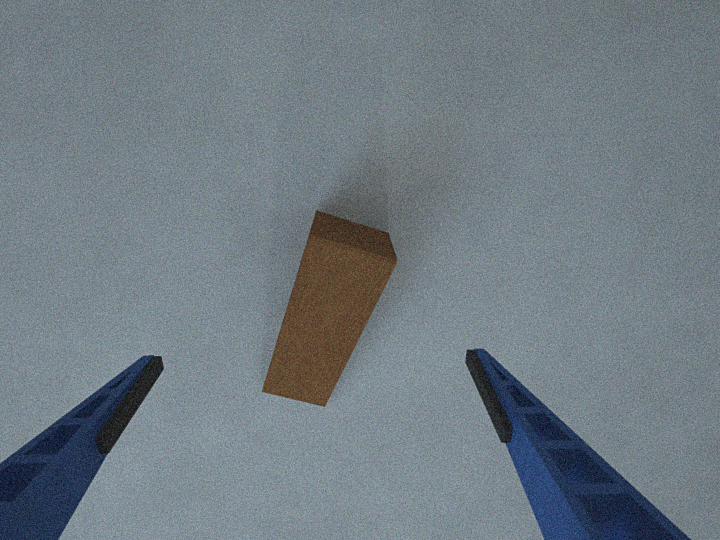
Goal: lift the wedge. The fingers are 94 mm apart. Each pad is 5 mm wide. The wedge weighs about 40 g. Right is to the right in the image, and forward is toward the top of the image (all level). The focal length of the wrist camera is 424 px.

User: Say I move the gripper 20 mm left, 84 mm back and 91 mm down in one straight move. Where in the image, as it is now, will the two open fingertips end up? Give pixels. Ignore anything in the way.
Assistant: [215, 393] and [377, 389]

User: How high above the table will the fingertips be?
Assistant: -19 mm

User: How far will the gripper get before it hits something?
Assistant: About 100 mm

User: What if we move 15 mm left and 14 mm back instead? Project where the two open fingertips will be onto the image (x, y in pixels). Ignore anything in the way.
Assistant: [124, 400] and [416, 393]

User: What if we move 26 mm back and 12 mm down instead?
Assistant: [189, 403] and [449, 397]

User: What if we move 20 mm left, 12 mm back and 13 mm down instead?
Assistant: [126, 369] and [397, 363]

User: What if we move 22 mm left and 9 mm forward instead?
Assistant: [84, 337] and [398, 331]
